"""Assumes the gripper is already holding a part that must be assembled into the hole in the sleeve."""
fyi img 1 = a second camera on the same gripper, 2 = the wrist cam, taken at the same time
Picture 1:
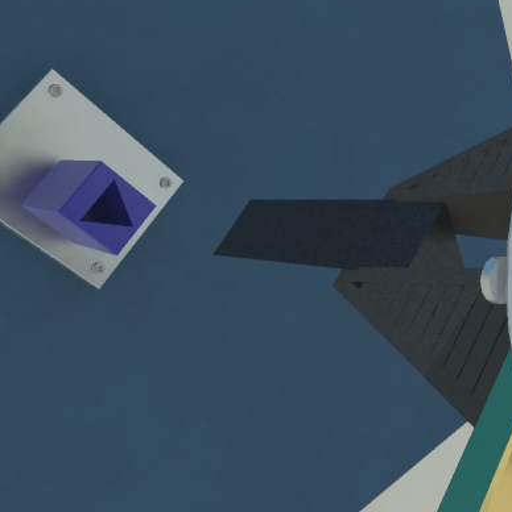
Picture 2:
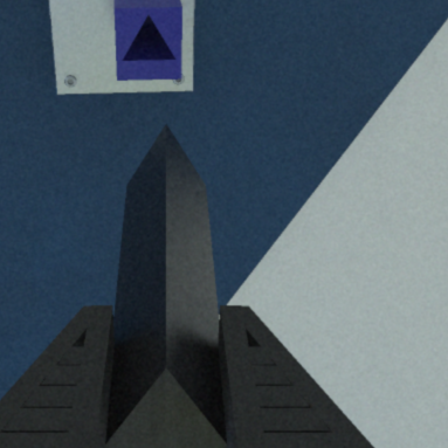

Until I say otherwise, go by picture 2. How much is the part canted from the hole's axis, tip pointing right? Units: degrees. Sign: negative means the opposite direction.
4
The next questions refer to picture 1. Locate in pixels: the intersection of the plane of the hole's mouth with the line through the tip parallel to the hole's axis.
[118, 216]
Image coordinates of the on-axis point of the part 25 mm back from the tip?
[311, 243]
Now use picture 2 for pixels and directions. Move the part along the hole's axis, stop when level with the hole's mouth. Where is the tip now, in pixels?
[149, 33]
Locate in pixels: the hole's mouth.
[148, 45]
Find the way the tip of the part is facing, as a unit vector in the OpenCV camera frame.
[0.00, -0.49, 0.87]
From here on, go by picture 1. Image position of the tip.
[245, 238]
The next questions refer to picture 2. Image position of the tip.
[166, 165]
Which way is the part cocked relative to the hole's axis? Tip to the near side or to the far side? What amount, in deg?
1° to the far side
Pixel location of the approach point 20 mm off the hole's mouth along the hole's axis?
[151, 69]
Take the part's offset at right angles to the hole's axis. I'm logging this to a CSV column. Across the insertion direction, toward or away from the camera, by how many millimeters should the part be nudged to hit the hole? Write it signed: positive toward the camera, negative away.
-3
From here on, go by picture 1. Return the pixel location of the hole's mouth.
[109, 208]
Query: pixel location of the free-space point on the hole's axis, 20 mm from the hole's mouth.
[134, 212]
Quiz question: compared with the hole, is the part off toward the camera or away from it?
Away from it
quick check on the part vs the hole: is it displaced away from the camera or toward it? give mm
away from the camera, 3 mm
